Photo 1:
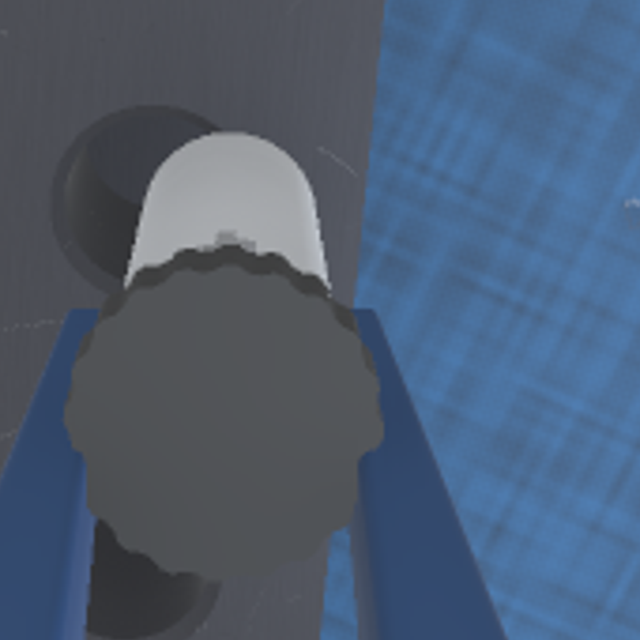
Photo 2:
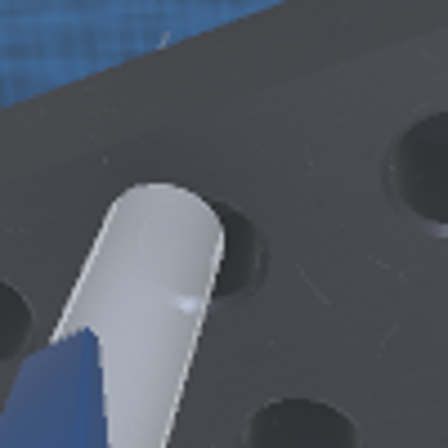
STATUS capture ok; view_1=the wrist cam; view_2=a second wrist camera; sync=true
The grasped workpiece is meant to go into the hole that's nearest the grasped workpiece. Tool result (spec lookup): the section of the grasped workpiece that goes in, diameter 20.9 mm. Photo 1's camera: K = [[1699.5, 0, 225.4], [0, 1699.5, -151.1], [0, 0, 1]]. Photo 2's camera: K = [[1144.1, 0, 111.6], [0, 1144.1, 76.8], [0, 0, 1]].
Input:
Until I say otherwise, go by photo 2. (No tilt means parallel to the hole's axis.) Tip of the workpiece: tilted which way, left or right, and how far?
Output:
4° to the right

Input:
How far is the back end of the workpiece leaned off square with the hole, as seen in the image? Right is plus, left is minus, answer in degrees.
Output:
-4°

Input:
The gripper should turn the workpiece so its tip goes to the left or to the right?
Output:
So the tip goes to the left.

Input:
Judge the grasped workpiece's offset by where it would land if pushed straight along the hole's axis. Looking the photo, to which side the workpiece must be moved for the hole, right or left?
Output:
Right

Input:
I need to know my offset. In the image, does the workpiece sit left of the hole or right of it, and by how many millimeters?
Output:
Left of it, 6.5 mm

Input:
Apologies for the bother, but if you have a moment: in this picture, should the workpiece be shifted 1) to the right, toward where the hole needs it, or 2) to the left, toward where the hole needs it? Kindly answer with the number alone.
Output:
1

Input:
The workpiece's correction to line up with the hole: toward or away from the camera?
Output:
Away

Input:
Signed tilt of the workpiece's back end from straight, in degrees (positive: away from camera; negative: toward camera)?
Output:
+4°

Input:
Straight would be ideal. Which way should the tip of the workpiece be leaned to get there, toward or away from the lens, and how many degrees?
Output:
Away from the lens, 4°

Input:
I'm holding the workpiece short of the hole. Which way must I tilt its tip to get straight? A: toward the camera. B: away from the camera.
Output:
B
